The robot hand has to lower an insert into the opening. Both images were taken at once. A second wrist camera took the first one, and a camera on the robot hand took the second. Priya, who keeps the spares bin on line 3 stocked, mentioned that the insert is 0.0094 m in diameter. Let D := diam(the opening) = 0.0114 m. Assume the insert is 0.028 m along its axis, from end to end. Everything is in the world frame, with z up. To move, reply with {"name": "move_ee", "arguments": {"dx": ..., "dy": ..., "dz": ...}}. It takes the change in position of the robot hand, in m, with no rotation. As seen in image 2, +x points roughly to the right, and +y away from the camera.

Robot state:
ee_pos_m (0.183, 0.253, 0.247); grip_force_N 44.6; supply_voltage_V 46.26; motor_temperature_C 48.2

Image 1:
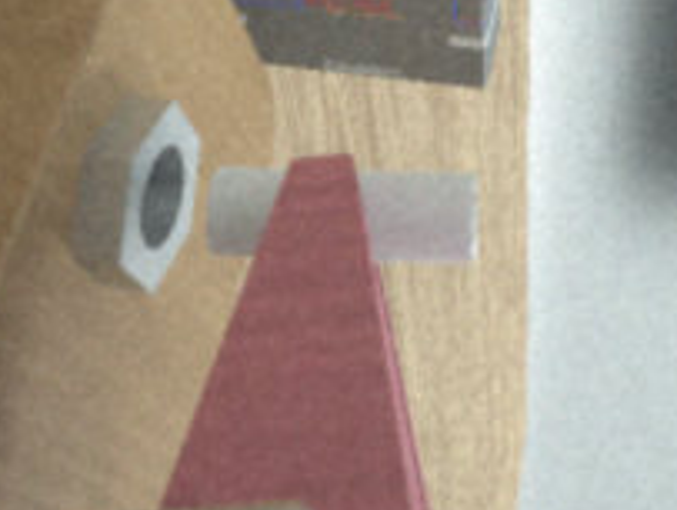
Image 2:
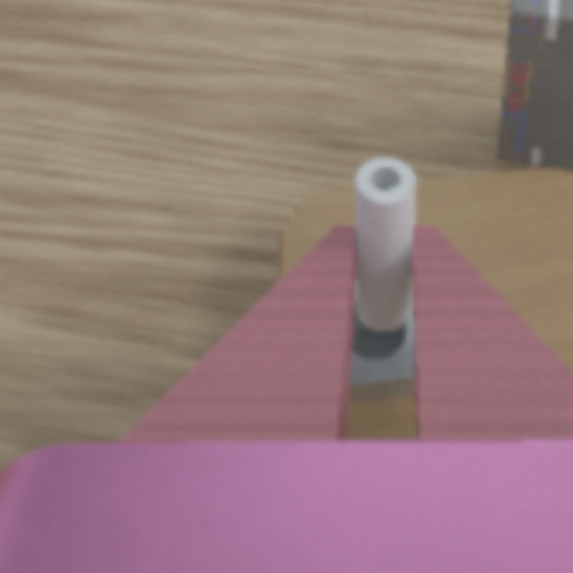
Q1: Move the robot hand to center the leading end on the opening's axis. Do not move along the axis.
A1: {"name": "move_ee", "arguments": {"dx": -0.001, "dy": 0.000, "dz": 0.000}}

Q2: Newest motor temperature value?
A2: 48.2 C

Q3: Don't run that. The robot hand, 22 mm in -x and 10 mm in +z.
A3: {"name": "move_ee", "arguments": {"dx": -0.022, "dy": 0.000, "dz": 0.010}}
